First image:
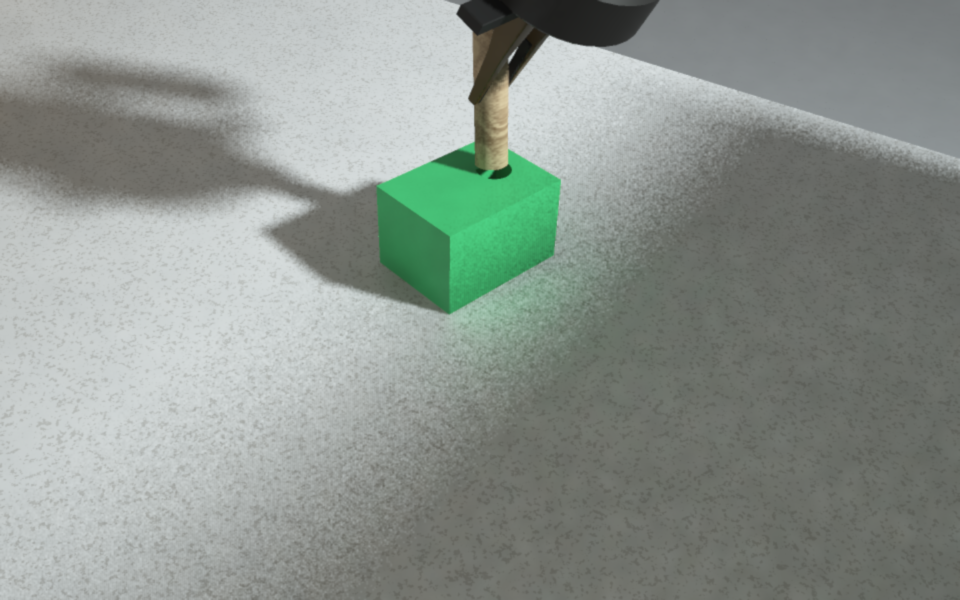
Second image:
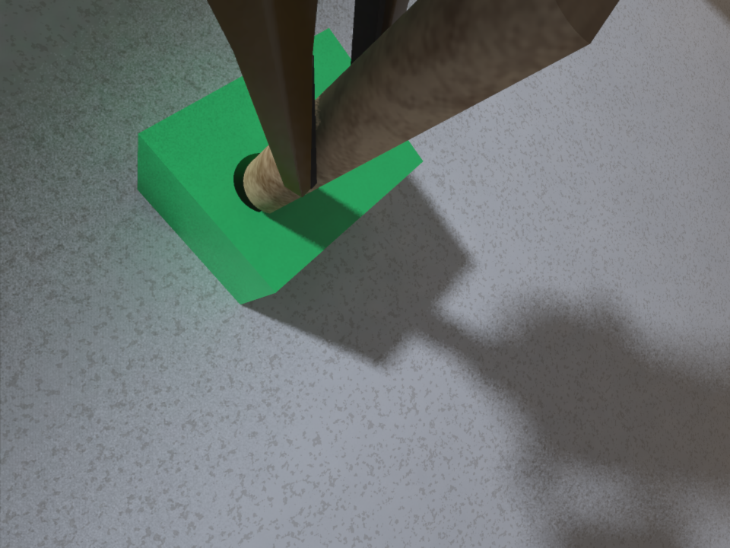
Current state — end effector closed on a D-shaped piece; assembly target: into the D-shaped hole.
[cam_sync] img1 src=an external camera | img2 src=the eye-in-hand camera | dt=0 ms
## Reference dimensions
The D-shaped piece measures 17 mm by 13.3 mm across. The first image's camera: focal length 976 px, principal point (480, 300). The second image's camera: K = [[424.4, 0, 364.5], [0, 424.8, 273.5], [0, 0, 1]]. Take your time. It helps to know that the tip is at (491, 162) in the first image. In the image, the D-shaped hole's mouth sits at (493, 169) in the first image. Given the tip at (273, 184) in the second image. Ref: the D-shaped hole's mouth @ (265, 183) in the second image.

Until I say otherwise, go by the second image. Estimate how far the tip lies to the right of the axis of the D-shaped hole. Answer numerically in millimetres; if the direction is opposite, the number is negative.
+1.4
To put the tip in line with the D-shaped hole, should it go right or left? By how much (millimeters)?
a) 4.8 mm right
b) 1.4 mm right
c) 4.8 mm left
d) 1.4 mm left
d
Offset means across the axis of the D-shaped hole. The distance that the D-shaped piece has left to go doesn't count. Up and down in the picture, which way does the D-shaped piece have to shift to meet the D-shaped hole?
Up
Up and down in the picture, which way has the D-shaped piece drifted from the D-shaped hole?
Down
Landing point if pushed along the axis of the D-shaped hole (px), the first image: (491, 167)
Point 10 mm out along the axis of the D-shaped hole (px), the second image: (275, 171)
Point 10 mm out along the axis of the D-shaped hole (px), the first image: (494, 152)
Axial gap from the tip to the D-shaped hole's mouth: 3.3 mm
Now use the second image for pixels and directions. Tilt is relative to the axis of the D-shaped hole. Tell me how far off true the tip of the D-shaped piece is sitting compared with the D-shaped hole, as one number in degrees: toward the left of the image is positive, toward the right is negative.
3°
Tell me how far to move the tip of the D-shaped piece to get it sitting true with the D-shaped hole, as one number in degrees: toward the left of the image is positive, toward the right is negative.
-3°
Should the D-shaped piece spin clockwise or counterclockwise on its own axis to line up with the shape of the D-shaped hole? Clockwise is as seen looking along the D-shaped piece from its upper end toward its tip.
Clockwise
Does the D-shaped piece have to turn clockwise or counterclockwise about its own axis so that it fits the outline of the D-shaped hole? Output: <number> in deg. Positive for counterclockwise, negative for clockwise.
-9
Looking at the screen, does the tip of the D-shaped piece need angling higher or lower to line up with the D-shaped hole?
Lower
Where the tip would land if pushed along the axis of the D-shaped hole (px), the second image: (269, 188)
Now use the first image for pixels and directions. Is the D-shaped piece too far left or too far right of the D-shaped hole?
left
